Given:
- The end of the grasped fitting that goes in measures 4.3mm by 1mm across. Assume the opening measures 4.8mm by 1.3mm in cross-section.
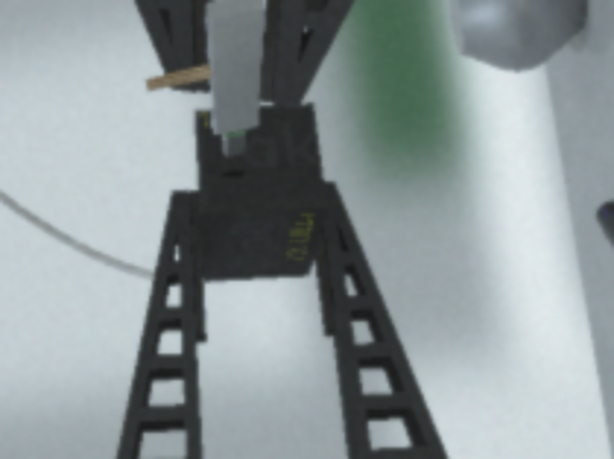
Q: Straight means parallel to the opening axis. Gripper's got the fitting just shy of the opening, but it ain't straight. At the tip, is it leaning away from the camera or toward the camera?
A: Away
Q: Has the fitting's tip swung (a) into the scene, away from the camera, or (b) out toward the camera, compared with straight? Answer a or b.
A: a
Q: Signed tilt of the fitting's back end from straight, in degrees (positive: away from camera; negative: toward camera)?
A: -5.7°
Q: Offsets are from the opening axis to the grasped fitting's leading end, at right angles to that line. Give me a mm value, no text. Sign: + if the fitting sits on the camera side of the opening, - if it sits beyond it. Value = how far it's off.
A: 1
